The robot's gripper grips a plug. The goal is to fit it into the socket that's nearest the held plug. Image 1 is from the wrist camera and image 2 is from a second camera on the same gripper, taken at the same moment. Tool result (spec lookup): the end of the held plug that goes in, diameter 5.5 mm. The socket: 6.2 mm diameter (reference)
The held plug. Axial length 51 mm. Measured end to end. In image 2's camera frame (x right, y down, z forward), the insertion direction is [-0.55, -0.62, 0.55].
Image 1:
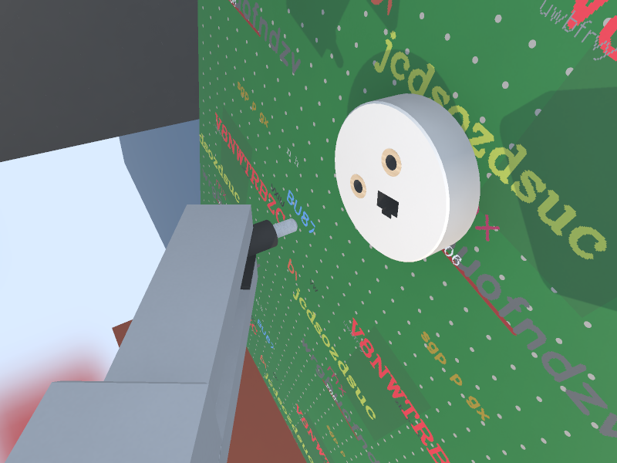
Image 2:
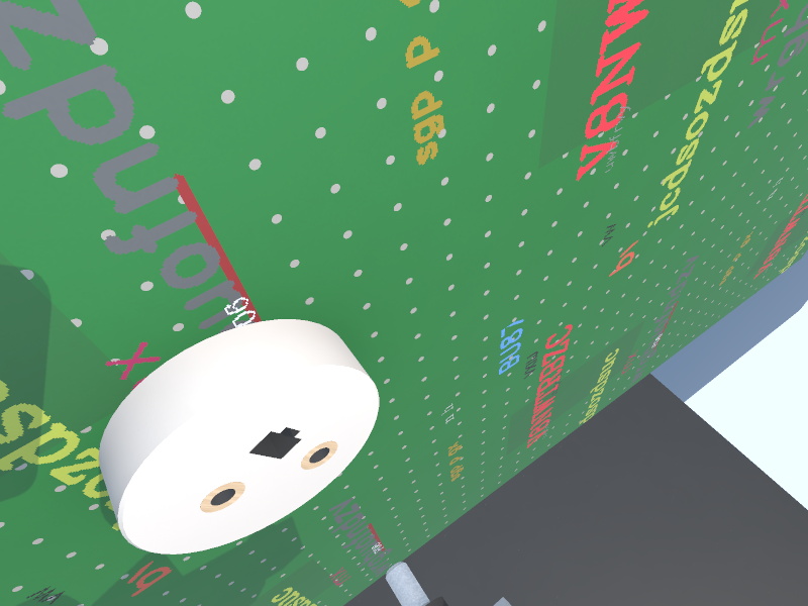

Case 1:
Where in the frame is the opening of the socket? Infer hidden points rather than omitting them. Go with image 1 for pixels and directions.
[358, 186]
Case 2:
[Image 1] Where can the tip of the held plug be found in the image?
[295, 224]
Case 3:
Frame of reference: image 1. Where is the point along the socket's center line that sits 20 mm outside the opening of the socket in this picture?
[320, 199]
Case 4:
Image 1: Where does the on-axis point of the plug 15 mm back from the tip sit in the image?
[261, 236]
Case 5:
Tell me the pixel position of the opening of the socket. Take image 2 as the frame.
[319, 455]
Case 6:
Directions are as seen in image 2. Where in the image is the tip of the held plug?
[393, 567]
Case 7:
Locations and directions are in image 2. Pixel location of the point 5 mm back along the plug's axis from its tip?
[406, 587]
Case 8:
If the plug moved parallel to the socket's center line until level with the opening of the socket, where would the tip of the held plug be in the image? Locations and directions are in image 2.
[318, 443]
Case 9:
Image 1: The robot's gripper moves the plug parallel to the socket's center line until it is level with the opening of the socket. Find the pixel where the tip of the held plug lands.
[365, 197]
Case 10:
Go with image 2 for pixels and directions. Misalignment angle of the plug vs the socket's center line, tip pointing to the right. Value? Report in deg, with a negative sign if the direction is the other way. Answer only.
0.0
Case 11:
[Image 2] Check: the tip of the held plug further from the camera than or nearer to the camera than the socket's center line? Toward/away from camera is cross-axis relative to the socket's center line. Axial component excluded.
Nearer
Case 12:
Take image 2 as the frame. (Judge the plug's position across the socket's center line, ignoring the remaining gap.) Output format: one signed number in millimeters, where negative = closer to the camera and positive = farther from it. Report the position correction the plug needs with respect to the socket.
6.1
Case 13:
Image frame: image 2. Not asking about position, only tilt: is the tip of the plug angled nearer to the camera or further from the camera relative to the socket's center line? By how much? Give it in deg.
0.0 degrees
